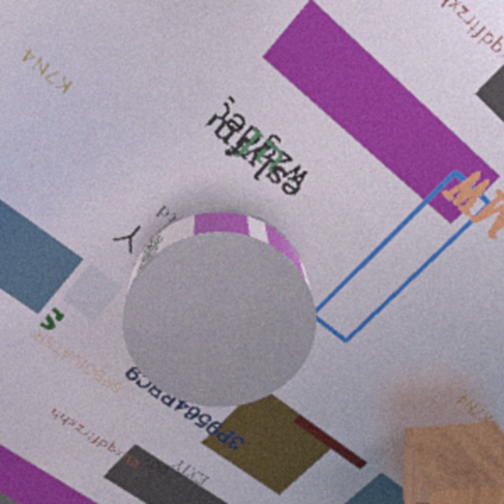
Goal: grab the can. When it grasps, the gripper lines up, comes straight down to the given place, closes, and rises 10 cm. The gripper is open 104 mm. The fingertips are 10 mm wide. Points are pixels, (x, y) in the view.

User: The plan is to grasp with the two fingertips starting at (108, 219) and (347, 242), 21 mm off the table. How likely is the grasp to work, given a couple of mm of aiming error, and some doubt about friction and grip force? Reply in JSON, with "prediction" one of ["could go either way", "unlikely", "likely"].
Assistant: {"prediction": "unlikely"}
